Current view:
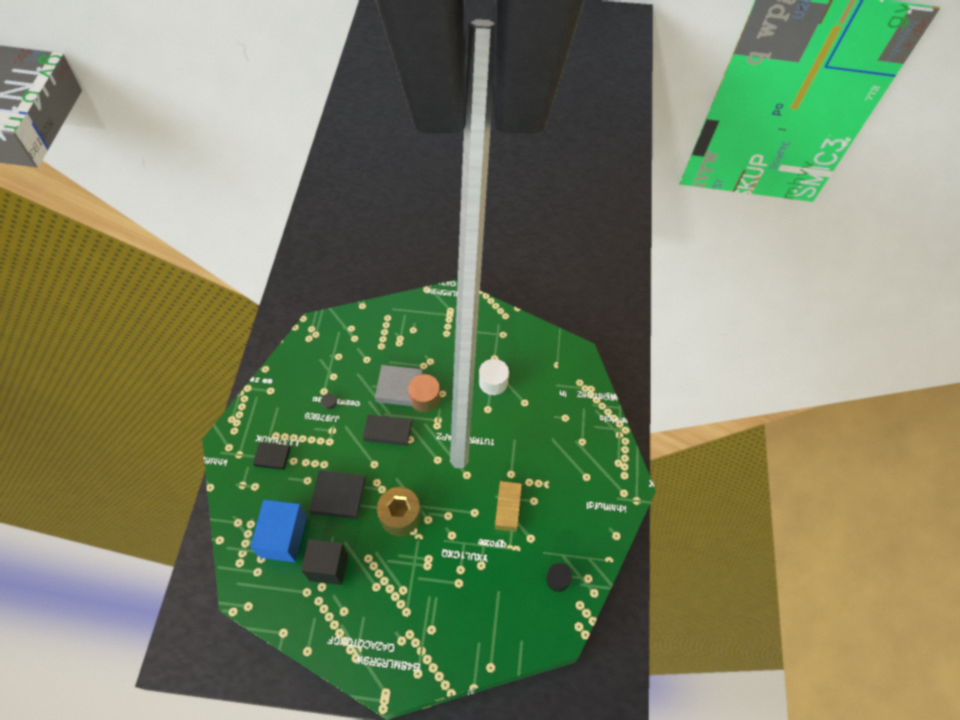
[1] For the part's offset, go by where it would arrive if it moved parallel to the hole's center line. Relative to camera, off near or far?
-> Far
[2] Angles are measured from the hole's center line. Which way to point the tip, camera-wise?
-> Away from the camera.
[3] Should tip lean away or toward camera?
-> away
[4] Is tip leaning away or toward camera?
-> toward
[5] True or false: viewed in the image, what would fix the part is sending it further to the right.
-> False
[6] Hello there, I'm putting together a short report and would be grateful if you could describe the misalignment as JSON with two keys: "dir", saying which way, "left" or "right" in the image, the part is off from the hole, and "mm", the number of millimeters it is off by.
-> {"dir": "right", "mm": 12.4}
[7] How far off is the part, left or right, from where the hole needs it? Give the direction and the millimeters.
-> 12.4 mm right
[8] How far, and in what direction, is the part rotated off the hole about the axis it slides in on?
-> 7 degrees counterclockwise
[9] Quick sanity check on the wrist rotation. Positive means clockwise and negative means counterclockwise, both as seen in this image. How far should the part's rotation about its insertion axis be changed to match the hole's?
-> 7°
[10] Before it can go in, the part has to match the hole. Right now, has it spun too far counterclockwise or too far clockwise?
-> counterclockwise
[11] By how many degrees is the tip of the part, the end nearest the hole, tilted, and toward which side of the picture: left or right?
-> 6° to the left
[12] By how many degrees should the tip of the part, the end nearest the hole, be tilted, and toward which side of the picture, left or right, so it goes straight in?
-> 6° to the right
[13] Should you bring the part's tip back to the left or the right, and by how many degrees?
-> The right, 6°
